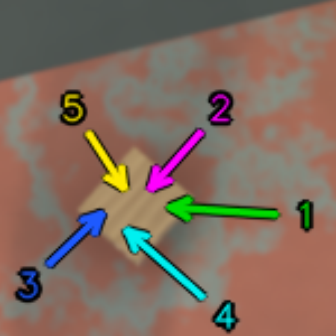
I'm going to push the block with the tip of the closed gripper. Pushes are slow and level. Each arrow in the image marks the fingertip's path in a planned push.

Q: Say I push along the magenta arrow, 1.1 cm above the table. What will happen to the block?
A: It slides along with almost no turn.
